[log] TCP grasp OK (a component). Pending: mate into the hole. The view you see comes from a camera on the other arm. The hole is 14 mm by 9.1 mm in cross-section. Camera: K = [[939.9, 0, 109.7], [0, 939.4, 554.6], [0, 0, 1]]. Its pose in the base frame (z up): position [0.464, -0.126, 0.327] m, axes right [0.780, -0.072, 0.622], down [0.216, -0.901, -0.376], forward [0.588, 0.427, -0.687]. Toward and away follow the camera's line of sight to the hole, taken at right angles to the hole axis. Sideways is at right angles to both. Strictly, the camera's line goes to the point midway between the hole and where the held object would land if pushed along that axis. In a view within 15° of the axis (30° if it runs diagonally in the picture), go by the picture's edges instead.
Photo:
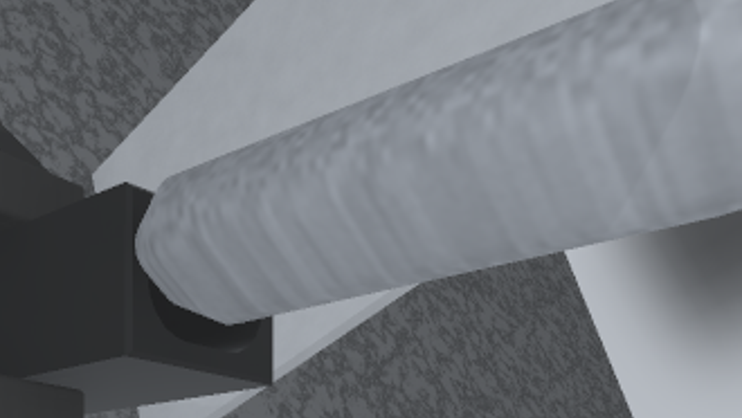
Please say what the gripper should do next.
Turn the component 32.0 degrees anticlockwise, as seen from its tail end. Shift the component 2.9 mm toward the bottom of the picture and 4.3 mm away from the viewer. Then push it straight in.

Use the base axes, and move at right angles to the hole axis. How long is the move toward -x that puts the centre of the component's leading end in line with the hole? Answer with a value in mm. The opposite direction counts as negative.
-5.1

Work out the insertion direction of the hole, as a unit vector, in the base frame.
[-0.10, 0.37, -0.92]

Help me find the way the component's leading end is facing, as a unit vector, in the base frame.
[-0.10, 0.37, -0.92]

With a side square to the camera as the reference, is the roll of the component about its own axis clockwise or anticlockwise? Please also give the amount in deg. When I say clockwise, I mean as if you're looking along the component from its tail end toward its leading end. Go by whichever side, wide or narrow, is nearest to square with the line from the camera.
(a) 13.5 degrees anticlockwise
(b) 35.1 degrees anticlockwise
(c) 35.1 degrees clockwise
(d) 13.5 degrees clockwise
b
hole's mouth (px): (208, 290)
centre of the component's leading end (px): (167, 263)
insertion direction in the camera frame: [-0.68, -0.01, 0.73]
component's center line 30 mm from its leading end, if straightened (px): (571, 140)
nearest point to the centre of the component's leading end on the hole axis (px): (209, 290)
